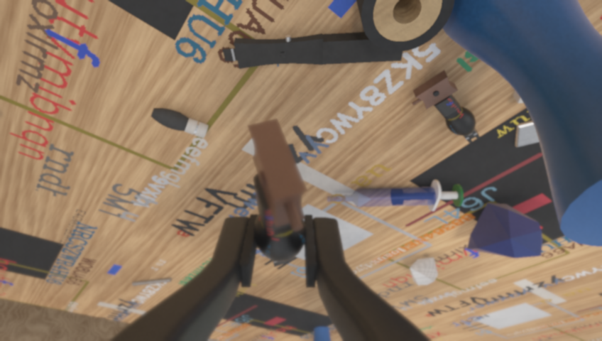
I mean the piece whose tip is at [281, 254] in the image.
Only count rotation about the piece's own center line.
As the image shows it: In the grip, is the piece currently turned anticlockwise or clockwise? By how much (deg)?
19° anticlockwise
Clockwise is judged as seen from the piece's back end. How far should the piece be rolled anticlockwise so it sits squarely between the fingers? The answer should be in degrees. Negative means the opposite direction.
-19
